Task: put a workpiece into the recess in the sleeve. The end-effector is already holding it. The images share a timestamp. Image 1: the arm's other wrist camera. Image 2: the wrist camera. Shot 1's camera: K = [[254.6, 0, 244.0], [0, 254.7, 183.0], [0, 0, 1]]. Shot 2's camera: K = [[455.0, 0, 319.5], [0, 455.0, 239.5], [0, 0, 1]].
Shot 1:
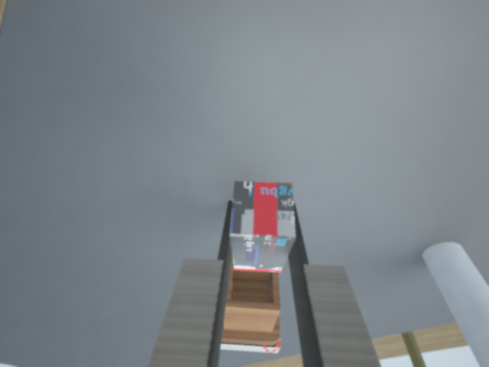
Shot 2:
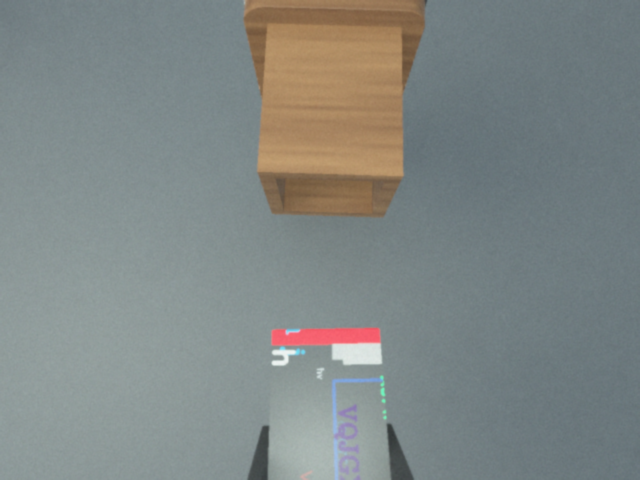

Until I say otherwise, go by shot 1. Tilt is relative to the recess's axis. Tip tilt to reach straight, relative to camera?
13° toward the camera.
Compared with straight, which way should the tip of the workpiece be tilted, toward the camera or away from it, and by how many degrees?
Toward the camera, 13°
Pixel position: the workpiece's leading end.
(258, 248)
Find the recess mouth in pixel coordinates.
(252, 281)
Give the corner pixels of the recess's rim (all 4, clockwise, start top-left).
(234, 261), (272, 263), (273, 303), (230, 300)
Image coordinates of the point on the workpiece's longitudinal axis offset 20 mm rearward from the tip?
(259, 234)
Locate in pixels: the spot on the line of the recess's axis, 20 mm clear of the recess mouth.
(255, 266)
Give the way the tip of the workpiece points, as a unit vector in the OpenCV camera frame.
[0.00, 0.56, 0.83]
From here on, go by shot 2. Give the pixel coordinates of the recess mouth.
(328, 197)
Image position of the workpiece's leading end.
(325, 341)
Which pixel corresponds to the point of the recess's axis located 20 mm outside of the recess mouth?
(326, 267)
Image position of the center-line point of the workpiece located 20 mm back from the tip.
(327, 424)
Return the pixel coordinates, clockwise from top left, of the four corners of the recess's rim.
(275, 178), (384, 181), (372, 213), (283, 210)
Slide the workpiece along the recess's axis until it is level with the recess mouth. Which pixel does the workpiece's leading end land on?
(329, 197)
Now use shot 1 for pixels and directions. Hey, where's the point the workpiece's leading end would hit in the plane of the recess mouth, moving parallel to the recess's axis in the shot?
(252, 280)
